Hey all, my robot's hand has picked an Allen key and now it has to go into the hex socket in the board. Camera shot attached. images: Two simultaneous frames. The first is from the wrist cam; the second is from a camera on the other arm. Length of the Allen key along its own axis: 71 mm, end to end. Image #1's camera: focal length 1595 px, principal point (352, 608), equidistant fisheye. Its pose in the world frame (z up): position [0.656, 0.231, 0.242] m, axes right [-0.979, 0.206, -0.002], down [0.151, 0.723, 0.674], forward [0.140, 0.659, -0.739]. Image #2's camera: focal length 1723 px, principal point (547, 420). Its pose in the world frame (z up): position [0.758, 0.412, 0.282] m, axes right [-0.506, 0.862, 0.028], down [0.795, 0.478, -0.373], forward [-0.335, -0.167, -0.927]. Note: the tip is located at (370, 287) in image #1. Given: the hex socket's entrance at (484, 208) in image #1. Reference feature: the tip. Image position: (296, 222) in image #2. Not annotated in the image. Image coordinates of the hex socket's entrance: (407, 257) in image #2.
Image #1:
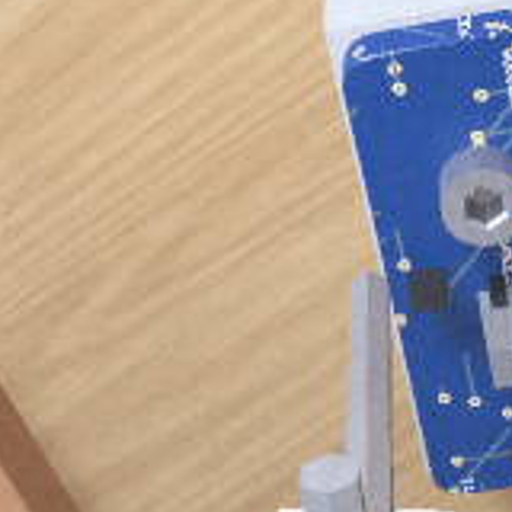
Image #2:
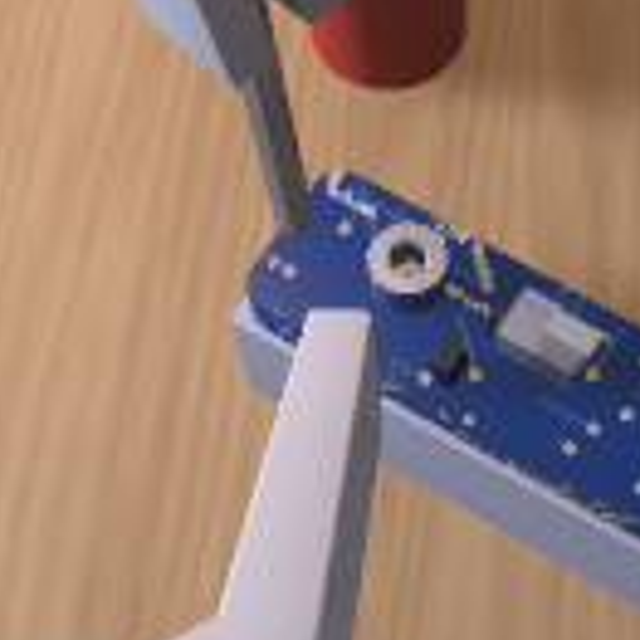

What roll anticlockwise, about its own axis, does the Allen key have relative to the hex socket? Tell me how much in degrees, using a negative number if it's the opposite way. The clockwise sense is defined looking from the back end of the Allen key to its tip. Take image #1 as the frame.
-4
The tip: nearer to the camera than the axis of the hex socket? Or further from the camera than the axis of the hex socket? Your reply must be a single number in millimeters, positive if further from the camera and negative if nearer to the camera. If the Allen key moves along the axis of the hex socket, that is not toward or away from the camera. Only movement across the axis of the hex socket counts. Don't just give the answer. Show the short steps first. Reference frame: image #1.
Image #1: tip at (370, 287), hex socket at (484, 208)
Image #2: tip at (296, 222), hex socket at (407, 257)
Let g be the gap along the axis, d the offset away from image #1's camera, and s the offset to the right in image #1
s ≈ -15.6 mm
In image #1 it looks 7.7 mm out along the axis: 0.47 g + 0.88 d + 0.06 s = 7.7
In image #2 it looks 6.3 mm out along the axis: 0.46 g - 0.61 d + 0.64 s = 6.3
Solving: g = 28.3 mm, d = -5.3 mm
So: -5.3
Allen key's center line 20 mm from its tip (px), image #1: (369, 378)
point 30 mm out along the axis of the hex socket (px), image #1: (500, 321)
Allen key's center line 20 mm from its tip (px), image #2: (277, 147)
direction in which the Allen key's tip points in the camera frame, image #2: [-0.02, 0.37, 0.93]
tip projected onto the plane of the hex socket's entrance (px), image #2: (316, 311)
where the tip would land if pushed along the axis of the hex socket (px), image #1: (368, 182)
